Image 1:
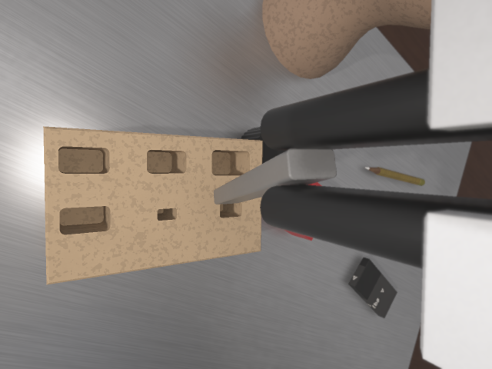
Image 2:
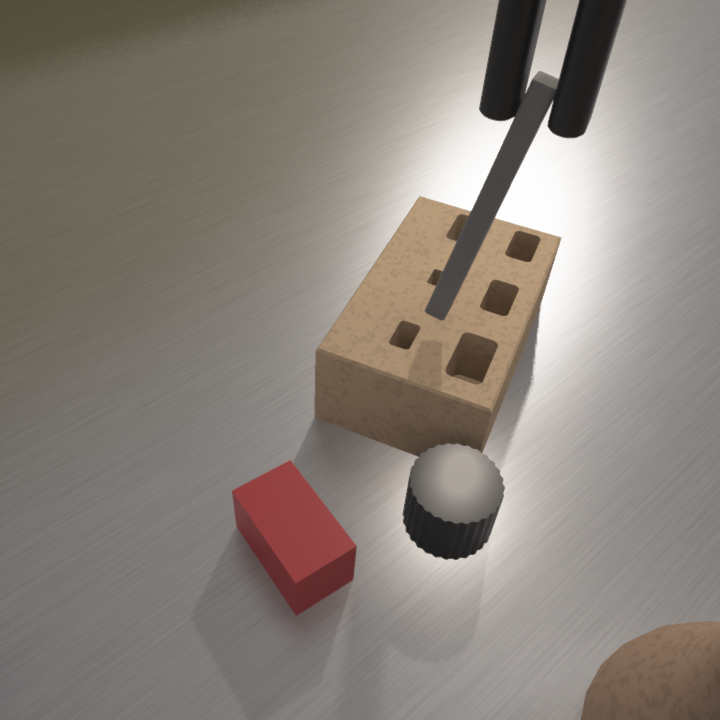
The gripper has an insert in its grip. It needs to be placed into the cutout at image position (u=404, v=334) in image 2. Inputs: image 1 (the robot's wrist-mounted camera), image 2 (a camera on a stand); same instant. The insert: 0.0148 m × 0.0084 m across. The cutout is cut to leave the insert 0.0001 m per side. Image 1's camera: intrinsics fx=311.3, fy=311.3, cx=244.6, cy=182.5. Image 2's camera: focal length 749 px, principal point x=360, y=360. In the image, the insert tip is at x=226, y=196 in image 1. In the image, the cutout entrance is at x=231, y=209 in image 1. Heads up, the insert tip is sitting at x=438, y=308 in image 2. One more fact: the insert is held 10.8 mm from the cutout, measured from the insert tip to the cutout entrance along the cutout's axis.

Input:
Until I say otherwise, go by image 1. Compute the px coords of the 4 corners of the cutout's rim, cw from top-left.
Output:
x=219, y=203, x=242, y=202, x=241, y=216, x=219, y=218

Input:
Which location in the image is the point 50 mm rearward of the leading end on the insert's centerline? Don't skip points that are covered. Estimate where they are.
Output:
x=258, y=184

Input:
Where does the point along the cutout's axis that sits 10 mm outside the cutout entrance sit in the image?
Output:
x=239, y=212

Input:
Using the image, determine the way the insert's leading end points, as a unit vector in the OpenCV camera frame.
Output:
[-0.31, 0.14, 0.94]

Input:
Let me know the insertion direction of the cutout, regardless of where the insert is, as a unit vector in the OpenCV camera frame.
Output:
[-0.52, -0.05, 0.85]

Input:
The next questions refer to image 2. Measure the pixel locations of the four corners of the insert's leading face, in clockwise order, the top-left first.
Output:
x=433, y=295, x=452, y=305, x=443, y=322, x=423, y=312

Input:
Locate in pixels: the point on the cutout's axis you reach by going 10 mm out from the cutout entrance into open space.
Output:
x=407, y=316

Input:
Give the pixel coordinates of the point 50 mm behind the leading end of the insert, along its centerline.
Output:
x=491, y=196

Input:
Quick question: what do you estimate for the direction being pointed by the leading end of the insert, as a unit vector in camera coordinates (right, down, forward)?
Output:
[-0.31, 0.74, 0.60]

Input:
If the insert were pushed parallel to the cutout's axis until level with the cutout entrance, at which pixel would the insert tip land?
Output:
x=434, y=328

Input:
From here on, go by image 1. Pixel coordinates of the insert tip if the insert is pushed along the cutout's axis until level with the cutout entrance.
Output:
x=218, y=194

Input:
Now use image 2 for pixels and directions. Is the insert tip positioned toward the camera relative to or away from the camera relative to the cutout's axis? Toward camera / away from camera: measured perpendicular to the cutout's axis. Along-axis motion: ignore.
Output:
away

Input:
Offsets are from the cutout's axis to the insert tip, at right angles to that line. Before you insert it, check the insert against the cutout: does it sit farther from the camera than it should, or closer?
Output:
Farther

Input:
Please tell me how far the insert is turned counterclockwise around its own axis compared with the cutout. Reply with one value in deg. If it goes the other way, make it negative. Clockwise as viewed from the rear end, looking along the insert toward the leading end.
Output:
1

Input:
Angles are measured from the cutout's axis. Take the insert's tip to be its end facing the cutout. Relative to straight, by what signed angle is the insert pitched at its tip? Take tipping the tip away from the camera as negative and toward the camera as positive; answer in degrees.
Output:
+10°

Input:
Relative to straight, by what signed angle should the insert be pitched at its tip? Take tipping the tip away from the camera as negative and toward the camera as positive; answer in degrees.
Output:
-10°

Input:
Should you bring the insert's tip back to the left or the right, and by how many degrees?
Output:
The right, 14°

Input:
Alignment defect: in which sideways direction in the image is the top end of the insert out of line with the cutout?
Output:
Right

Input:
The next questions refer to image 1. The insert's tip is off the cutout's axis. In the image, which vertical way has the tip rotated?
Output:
Down

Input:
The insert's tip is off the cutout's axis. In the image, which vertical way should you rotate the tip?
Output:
Up

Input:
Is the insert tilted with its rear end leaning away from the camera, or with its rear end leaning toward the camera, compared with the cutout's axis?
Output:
toward

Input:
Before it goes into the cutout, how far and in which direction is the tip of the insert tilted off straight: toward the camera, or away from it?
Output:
15° away from the camera

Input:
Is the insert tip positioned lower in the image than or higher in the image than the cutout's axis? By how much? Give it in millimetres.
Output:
higher, 7.1 mm

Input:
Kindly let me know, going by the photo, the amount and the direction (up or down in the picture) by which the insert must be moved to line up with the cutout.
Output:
Down, 7.1 mm
